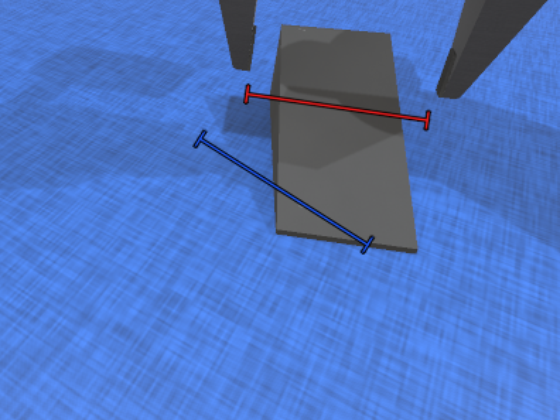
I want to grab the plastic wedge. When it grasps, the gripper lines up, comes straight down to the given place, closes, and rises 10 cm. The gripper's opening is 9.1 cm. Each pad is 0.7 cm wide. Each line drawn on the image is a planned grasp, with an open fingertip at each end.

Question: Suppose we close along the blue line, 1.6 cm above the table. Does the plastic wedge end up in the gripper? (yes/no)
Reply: no
